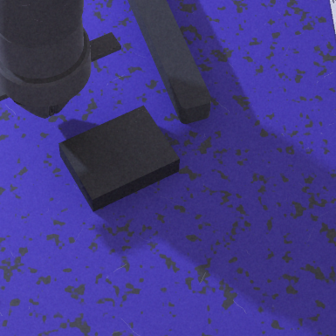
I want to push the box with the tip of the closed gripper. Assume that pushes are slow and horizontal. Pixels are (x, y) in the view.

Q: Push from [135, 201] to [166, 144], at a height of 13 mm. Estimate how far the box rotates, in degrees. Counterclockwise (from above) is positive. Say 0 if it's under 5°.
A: 27
